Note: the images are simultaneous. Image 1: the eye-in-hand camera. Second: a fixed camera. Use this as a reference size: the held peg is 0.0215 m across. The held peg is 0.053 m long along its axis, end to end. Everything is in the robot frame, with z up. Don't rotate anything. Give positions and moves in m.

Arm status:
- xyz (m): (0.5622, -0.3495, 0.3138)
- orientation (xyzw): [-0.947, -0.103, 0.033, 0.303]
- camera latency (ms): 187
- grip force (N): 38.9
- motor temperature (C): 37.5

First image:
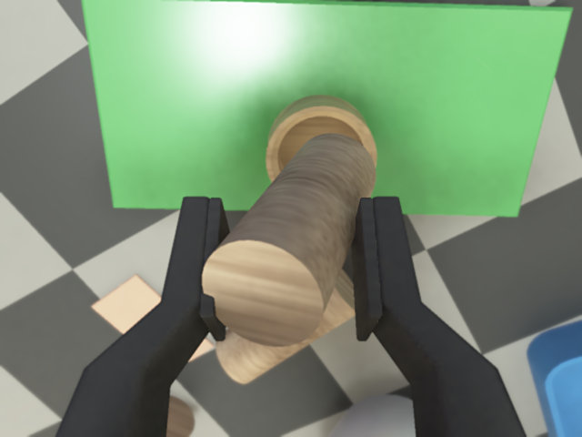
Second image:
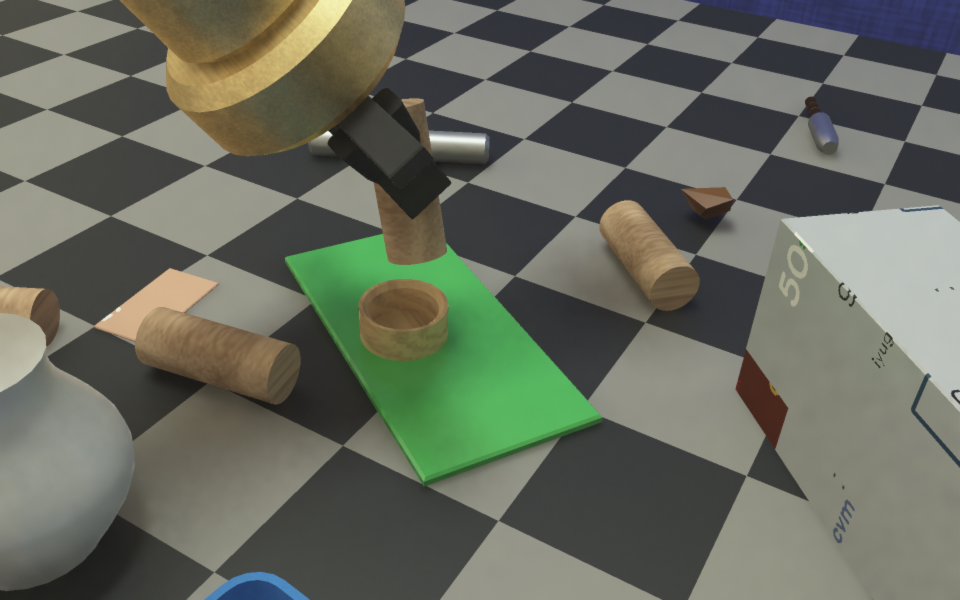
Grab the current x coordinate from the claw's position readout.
0.5622
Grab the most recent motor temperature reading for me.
37.5 C
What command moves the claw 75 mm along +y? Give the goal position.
(0.5622, -0.2745, 0.3138)
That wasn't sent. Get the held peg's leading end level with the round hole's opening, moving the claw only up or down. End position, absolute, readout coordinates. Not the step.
(0.5622, -0.3495, 0.2921)
